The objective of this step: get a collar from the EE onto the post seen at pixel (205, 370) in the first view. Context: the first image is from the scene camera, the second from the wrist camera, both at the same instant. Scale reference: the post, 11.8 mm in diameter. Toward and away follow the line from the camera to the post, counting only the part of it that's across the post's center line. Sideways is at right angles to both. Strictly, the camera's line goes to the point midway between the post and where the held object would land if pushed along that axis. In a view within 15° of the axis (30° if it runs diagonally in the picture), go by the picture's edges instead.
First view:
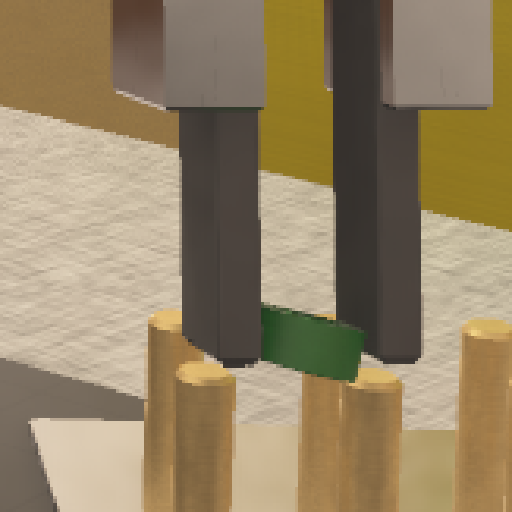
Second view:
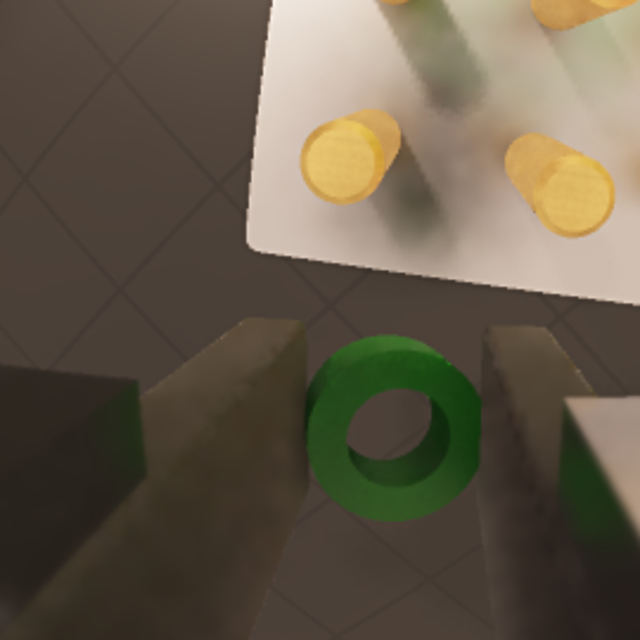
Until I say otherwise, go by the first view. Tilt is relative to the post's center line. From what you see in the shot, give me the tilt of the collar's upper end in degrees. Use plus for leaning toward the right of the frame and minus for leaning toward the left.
9.7°
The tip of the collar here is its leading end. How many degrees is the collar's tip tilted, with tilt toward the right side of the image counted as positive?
-9.7°
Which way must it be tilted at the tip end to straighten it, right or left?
right
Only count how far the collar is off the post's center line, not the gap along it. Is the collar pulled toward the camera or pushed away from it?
pulled
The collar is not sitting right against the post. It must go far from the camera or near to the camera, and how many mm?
Far from the camera, by 27.1 mm.
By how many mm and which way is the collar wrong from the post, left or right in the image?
16.8 mm right
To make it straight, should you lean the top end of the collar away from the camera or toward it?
toward
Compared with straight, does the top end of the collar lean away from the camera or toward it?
away
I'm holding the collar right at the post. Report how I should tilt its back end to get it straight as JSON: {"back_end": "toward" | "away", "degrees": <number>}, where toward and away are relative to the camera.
{"back_end": "toward", "degrees": 14.7}
